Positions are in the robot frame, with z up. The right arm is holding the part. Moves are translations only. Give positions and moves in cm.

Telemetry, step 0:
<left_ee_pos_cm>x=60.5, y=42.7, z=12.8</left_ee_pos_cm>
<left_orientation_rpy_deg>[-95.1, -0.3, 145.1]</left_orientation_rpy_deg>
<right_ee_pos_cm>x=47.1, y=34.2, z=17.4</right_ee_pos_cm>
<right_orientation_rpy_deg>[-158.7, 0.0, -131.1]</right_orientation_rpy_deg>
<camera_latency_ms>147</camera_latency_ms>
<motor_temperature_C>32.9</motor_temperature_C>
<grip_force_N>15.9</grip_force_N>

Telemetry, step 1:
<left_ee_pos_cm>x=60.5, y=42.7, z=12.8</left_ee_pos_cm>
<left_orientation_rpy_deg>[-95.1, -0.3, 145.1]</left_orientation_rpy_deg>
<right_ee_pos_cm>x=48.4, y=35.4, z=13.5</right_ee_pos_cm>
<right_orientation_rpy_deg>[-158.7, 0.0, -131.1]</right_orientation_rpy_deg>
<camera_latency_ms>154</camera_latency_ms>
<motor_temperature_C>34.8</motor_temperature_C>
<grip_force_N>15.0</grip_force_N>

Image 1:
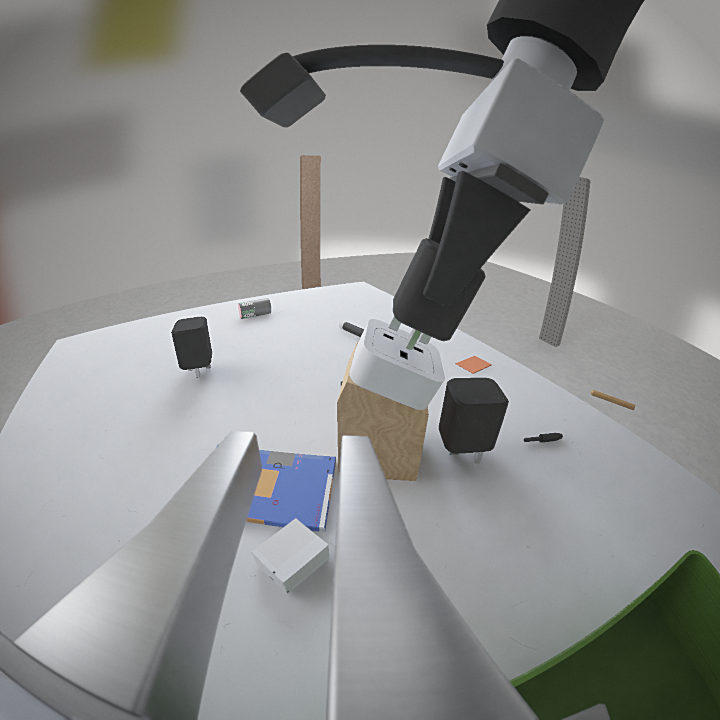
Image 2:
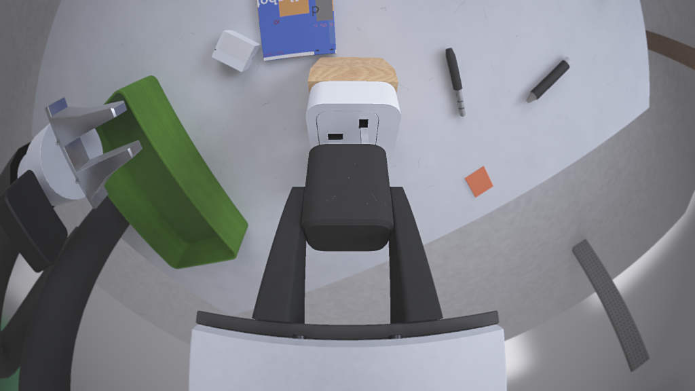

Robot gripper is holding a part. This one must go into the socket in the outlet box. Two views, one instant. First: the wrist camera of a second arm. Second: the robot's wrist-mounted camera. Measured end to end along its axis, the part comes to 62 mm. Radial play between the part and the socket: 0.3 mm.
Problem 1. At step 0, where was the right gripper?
x=47.1, y=34.2, z=17.4

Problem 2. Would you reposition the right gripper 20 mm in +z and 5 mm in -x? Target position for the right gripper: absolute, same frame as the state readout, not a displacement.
x=47.9, y=35.4, z=15.5
